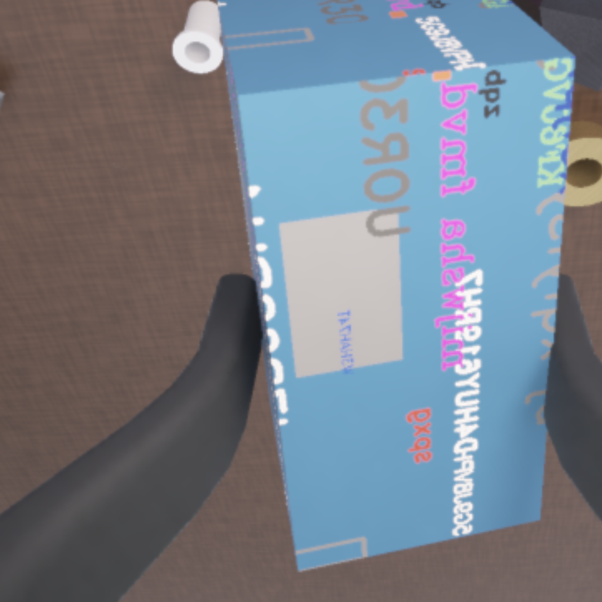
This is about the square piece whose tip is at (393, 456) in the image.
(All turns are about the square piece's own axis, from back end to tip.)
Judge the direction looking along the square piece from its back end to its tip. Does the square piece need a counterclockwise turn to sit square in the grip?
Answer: No
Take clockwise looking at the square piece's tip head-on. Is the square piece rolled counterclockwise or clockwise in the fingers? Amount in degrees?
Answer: Clockwise, 13.2°
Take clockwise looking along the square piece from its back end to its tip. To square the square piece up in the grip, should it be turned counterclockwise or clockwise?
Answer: Clockwise
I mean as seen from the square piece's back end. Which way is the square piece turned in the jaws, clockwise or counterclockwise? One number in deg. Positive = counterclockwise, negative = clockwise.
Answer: 13.2
